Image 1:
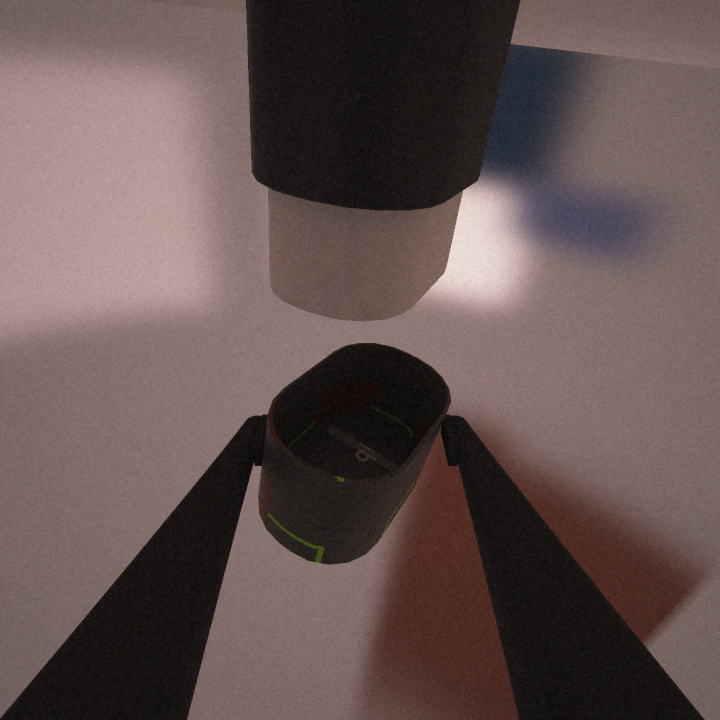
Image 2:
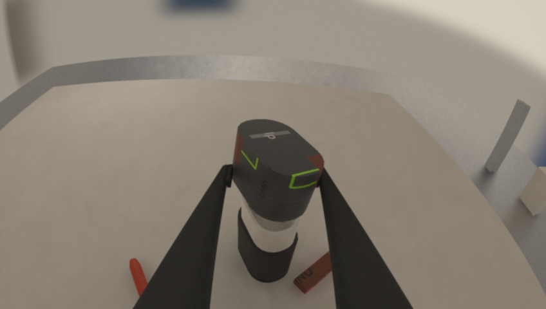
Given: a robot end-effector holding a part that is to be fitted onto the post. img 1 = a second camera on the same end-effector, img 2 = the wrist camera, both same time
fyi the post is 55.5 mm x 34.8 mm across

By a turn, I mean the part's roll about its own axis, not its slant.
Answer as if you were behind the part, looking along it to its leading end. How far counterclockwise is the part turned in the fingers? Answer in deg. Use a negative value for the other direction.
31
